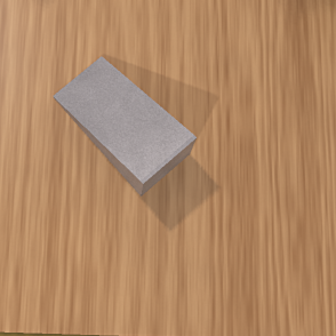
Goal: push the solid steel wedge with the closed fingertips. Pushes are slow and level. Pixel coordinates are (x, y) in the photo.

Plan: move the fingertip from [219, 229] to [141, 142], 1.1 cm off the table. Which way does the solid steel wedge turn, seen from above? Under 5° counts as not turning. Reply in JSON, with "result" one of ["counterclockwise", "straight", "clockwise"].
{"result": "straight"}
